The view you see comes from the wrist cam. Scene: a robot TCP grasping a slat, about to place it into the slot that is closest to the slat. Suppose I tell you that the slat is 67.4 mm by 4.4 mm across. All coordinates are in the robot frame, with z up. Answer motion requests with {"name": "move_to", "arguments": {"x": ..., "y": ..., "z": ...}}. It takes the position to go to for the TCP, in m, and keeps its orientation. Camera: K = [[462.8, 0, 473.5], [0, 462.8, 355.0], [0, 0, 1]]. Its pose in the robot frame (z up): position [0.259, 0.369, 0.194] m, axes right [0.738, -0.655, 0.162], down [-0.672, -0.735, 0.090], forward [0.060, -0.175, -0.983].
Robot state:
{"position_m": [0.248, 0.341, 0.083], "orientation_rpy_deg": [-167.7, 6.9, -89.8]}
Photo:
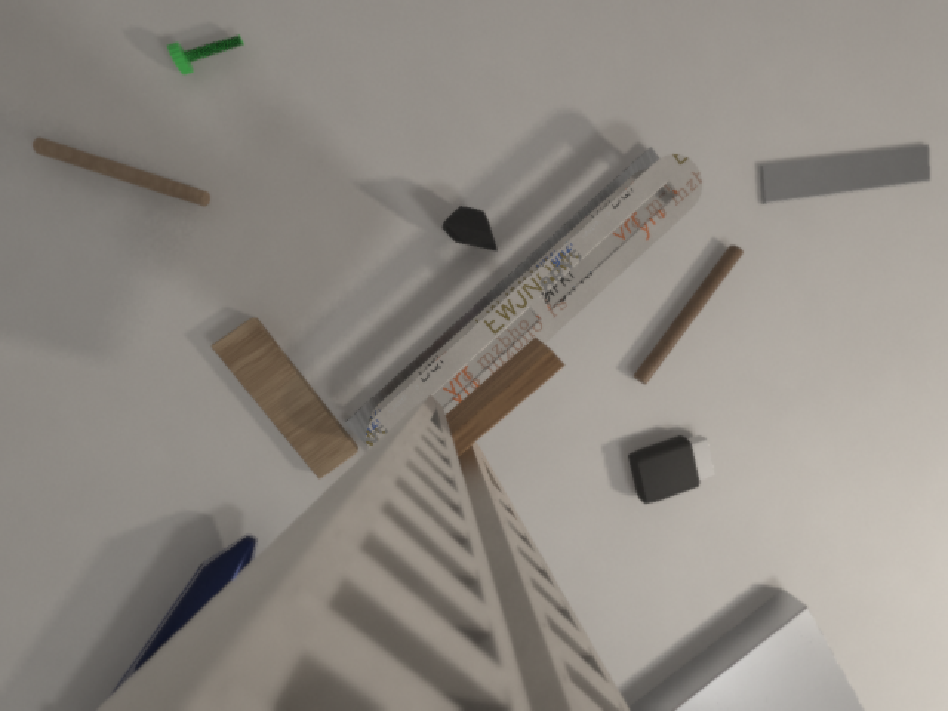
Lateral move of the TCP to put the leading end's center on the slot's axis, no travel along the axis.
{"name": "move_to", "arguments": {"x": 0.260, "y": 0.341, "z": 0.083}}
